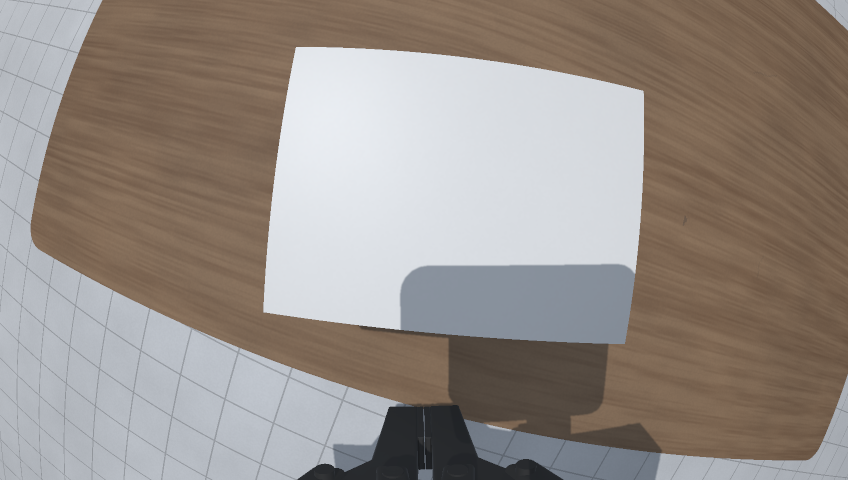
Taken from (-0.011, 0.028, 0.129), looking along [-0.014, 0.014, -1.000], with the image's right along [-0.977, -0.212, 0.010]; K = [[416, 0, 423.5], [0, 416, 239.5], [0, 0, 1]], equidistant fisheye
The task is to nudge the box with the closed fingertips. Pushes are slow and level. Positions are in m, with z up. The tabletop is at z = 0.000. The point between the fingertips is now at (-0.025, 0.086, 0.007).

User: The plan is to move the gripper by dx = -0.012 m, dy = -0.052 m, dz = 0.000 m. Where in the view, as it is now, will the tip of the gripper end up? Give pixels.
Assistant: (499, 270)

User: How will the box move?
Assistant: It slides, and turns counterclockwise by about 5° (seen from above).
